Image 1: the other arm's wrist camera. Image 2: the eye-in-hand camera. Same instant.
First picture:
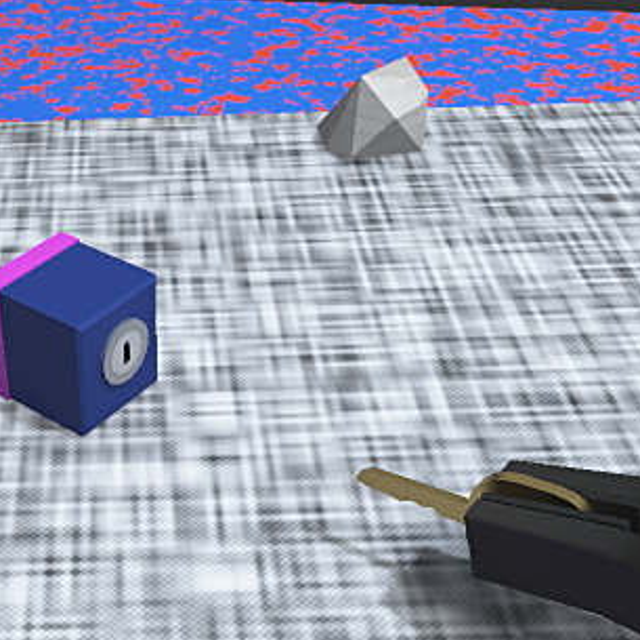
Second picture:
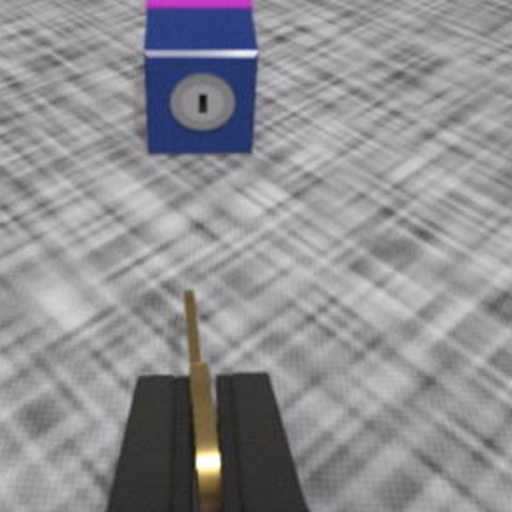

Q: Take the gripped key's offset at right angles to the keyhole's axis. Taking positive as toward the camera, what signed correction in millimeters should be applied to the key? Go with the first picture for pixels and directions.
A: -3.3 mm
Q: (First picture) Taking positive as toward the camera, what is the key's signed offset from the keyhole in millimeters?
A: +3.3 mm
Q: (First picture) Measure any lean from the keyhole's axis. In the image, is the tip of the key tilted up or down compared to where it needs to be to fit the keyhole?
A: down
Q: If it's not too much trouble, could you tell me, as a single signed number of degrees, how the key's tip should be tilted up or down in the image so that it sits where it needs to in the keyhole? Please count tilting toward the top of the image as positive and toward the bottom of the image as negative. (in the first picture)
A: +6°
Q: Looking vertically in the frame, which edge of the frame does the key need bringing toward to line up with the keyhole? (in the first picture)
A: The top edge
